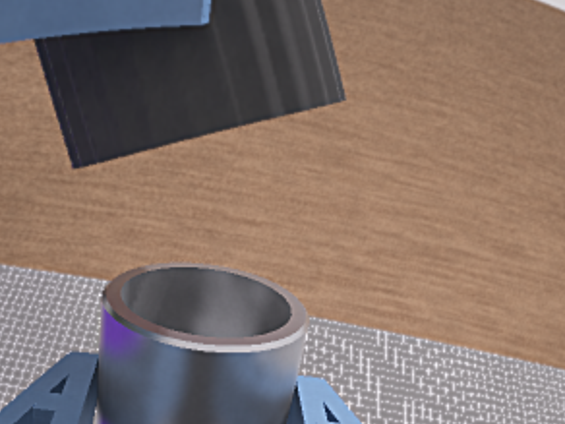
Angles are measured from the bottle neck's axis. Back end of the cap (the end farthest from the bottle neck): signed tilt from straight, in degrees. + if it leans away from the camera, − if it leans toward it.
5°

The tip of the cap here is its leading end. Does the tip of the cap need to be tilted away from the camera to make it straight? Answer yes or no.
yes

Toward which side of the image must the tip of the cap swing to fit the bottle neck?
Left

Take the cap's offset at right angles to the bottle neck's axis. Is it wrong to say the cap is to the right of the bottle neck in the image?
Yes

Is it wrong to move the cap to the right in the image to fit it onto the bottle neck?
No

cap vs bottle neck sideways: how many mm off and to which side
2.8 mm, left
